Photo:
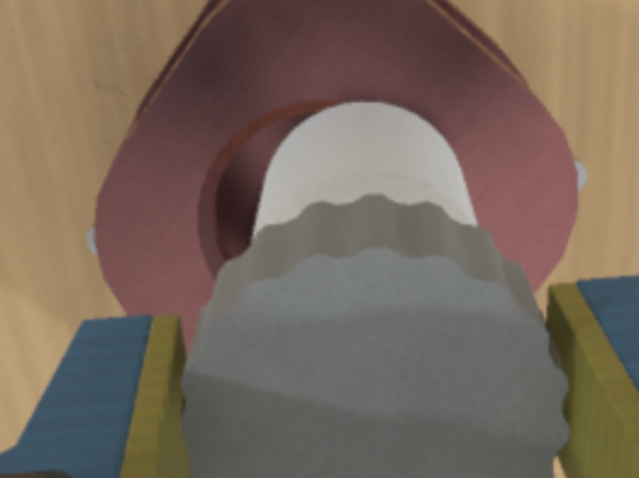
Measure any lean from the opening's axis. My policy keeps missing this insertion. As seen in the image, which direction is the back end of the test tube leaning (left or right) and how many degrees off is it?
Left, 2.3 degrees
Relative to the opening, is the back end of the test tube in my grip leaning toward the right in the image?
No
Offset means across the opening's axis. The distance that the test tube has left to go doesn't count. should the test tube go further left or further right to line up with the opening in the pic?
further left
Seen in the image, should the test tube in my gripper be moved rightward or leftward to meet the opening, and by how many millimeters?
Leftward, 6 mm
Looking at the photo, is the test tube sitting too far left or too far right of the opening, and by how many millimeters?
Too far right, 6 mm
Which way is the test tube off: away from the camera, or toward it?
toward
